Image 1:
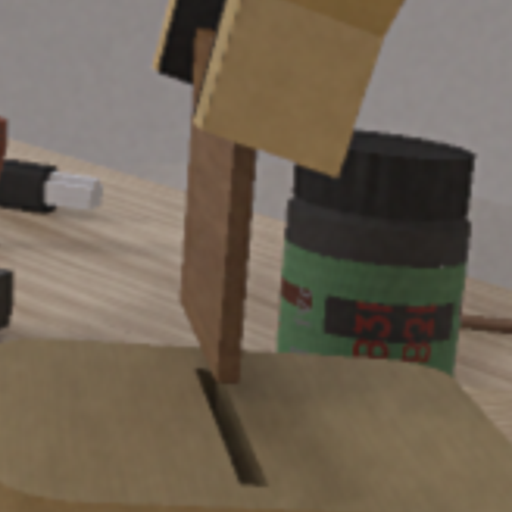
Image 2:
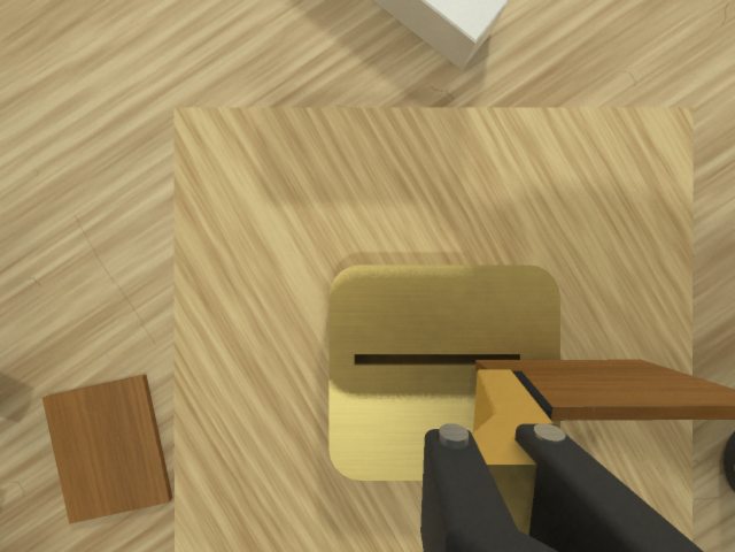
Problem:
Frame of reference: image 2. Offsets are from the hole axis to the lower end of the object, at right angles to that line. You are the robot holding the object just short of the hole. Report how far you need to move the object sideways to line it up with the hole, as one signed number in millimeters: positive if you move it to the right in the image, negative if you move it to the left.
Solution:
-37.6 mm
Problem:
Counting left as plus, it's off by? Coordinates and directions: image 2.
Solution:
-37.6 mm
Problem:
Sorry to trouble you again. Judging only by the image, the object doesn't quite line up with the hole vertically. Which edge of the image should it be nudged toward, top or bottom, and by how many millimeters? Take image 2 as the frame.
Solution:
Top, 1.2 mm
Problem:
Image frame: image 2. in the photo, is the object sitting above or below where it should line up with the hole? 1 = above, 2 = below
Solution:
2
